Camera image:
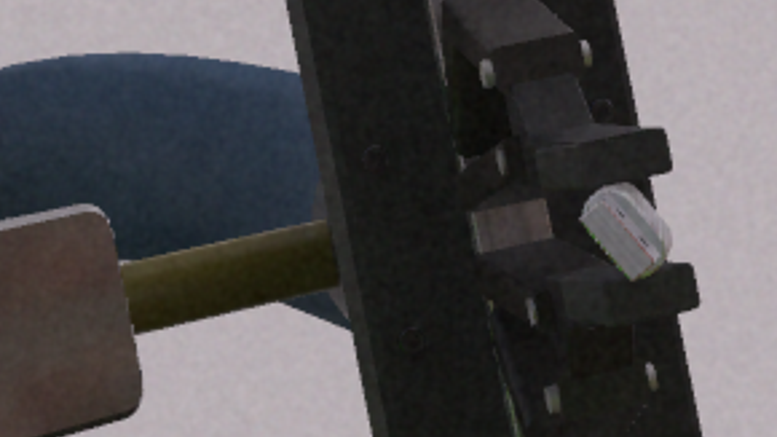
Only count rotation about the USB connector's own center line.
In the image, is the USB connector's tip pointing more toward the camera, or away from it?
toward

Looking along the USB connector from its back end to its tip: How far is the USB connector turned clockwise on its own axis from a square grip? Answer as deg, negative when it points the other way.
29

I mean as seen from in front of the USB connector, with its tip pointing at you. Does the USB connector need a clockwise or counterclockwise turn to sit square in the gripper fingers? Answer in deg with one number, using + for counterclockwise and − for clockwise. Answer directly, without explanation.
-29

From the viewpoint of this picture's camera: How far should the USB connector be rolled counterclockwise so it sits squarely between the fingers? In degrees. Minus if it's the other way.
-29
